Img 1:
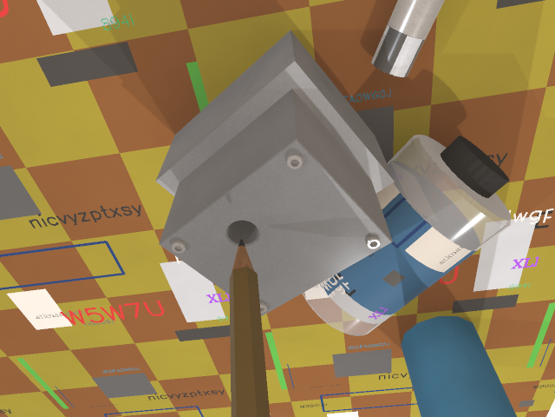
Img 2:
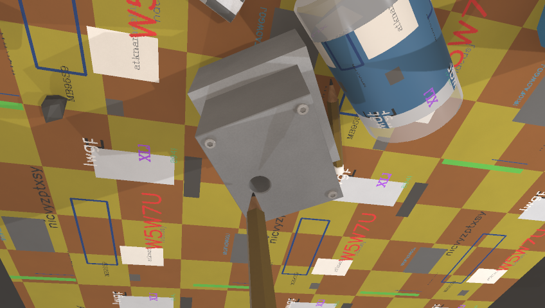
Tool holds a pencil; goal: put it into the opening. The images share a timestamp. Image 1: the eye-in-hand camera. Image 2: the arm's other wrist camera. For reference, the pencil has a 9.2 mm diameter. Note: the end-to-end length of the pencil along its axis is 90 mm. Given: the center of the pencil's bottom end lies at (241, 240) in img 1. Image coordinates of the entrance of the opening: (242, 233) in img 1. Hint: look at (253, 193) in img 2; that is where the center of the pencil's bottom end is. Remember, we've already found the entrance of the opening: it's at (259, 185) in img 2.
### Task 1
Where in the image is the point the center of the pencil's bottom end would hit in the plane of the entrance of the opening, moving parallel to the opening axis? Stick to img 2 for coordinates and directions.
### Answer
(253, 183)
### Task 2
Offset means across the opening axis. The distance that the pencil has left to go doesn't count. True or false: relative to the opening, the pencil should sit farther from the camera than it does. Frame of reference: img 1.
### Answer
True
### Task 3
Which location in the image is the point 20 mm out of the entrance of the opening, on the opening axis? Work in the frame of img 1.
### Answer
(239, 273)
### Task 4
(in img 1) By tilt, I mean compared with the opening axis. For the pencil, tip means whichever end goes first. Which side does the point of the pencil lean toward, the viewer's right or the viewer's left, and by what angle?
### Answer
The viewer's left, 6°
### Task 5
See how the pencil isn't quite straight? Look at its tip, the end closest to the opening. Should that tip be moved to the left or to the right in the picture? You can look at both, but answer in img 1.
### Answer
Right
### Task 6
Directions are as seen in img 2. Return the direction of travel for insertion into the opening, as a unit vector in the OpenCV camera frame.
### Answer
[-0.07, -0.56, 0.82]
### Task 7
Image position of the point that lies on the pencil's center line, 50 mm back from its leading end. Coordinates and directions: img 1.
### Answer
(248, 372)
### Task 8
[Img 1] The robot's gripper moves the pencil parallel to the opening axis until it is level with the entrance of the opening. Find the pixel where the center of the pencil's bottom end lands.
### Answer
(242, 225)
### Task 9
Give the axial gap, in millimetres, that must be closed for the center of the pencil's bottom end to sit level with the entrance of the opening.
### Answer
7.9 mm
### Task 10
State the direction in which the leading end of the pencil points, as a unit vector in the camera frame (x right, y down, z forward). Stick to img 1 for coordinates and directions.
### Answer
[-0.10, -0.60, 0.79]
